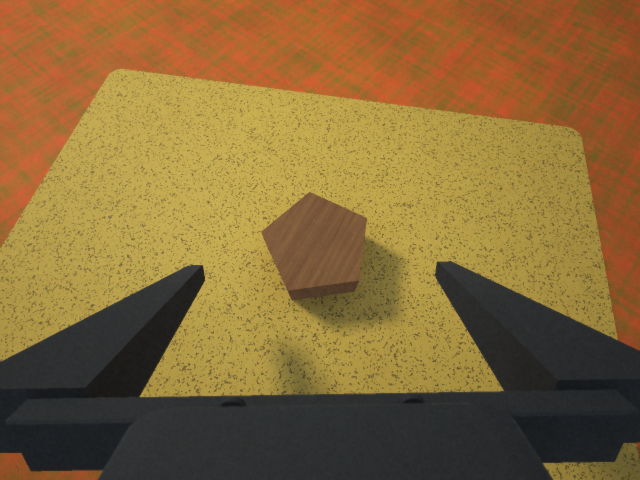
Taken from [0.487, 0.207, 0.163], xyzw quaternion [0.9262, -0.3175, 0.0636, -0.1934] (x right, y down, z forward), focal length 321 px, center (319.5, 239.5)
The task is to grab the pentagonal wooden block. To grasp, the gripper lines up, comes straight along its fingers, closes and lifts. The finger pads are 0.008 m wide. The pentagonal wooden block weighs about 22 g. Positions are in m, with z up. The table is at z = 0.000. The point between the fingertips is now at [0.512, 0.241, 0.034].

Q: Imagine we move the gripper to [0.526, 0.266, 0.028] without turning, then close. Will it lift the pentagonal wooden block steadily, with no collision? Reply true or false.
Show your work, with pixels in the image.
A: Open fingertips: [206, 219] and [412, 216]
Their height above the table: 0.028 m
Way in: clear.
Between the pads: nothing. They close 0.008 m to the side of it.
Answer: false

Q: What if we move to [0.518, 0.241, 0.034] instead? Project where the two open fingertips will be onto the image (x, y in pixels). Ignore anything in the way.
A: [216, 264] and [445, 260]

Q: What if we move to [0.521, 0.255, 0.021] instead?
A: [213, 248] and [417, 245]

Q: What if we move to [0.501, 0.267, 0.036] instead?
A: [148, 241] and [374, 237]

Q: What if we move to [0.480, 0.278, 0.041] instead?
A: [85, 243] and [320, 240]

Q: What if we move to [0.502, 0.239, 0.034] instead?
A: [184, 289] and [421, 286]
